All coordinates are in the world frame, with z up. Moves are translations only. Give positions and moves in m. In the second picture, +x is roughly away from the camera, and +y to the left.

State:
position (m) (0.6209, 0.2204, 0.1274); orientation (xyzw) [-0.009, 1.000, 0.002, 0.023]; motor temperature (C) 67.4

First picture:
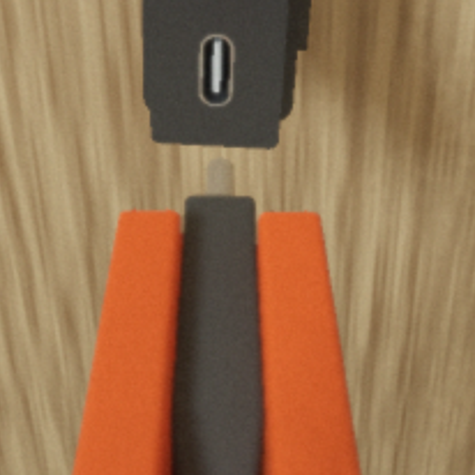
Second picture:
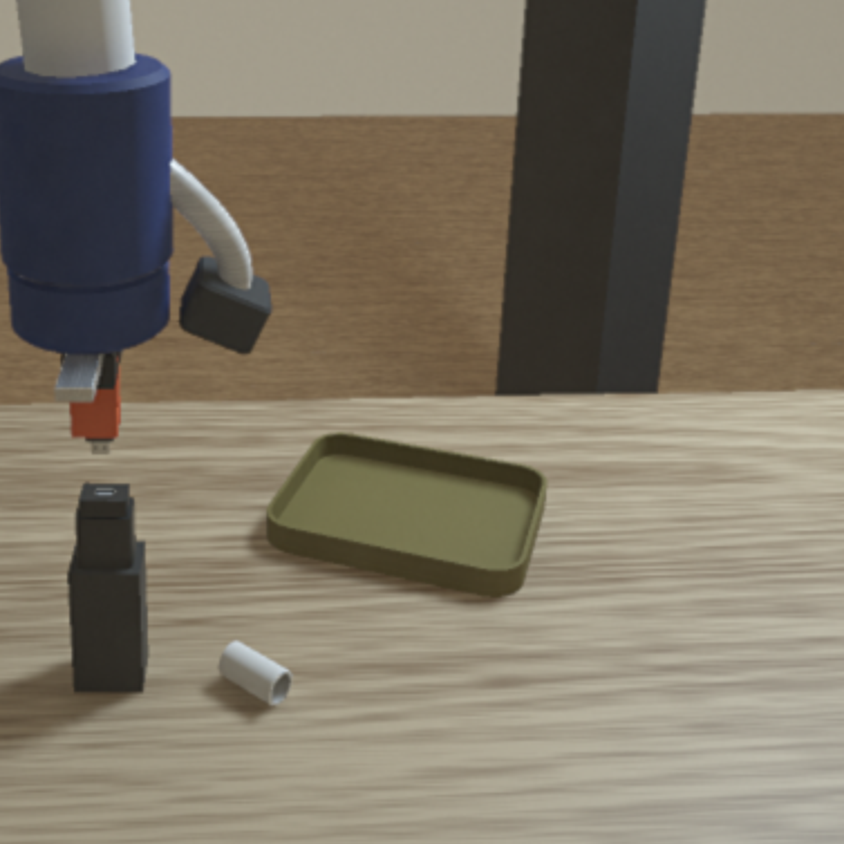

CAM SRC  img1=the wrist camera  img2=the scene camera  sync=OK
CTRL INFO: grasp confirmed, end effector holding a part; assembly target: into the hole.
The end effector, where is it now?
(0.6209, 0.2204, 0.1274)

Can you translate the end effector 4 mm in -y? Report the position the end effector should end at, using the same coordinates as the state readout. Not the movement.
(0.6209, 0.2164, 0.1274)
